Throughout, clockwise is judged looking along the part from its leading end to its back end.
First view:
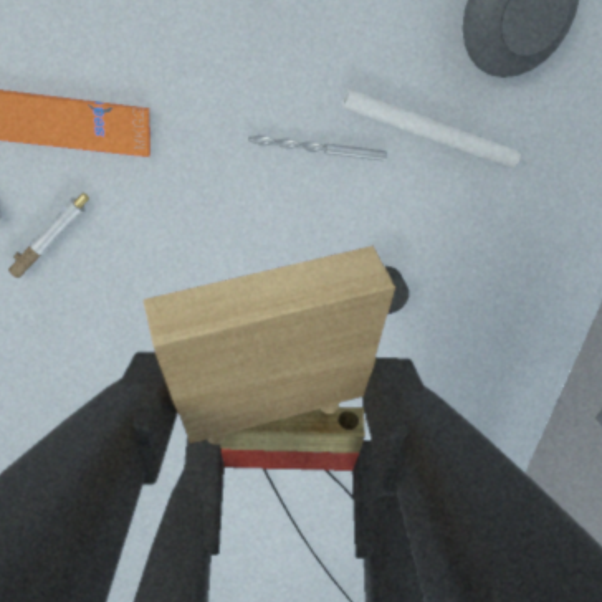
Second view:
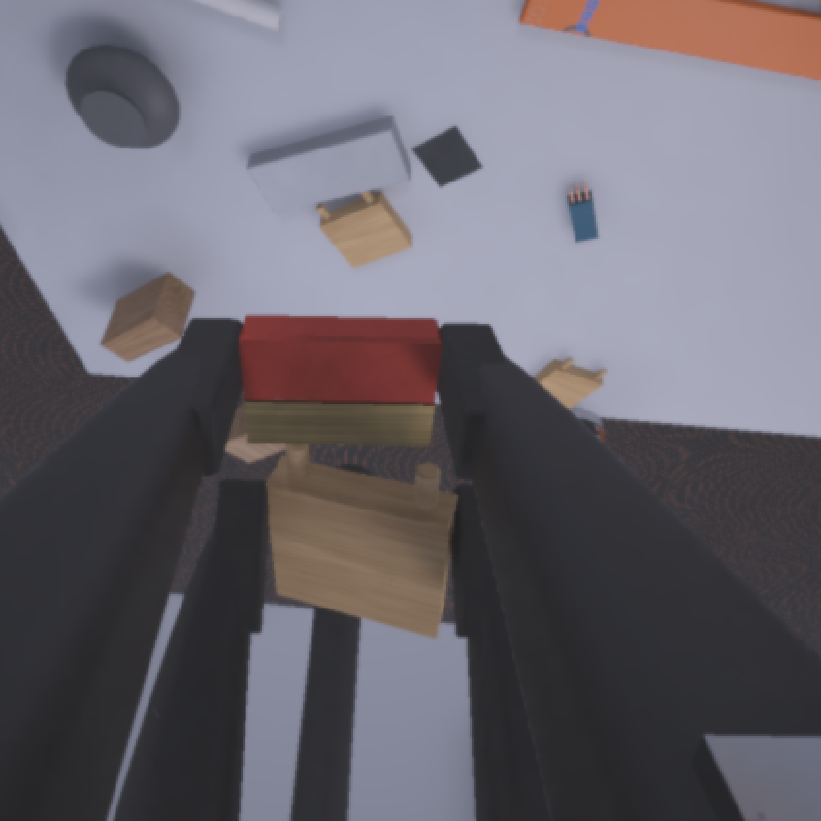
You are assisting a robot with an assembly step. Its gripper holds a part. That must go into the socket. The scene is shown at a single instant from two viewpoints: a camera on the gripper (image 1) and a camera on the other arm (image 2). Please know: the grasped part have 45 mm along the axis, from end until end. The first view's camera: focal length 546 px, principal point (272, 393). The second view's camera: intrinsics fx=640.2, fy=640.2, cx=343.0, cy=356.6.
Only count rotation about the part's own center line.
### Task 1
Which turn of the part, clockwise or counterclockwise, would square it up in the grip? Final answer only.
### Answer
counterclockwise
